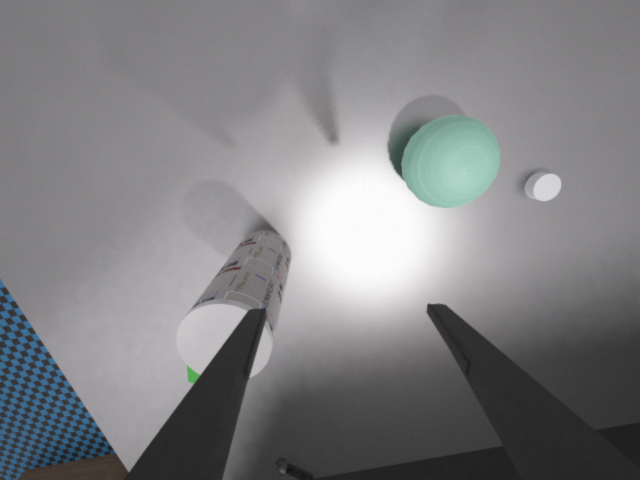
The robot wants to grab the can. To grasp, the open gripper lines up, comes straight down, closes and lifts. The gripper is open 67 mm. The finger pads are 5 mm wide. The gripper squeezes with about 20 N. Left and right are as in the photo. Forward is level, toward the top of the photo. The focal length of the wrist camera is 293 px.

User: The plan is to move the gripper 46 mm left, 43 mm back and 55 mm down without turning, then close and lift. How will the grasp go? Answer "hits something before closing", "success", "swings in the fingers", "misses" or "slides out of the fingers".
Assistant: hits something before closing

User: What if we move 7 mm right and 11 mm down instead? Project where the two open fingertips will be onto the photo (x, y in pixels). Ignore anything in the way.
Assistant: [285, 298] and [433, 294]

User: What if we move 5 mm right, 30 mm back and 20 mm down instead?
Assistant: [285, 340] and [415, 336]

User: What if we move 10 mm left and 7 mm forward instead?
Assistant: [241, 296] and [405, 291]

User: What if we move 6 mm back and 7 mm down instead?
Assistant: [270, 315] and [419, 311]
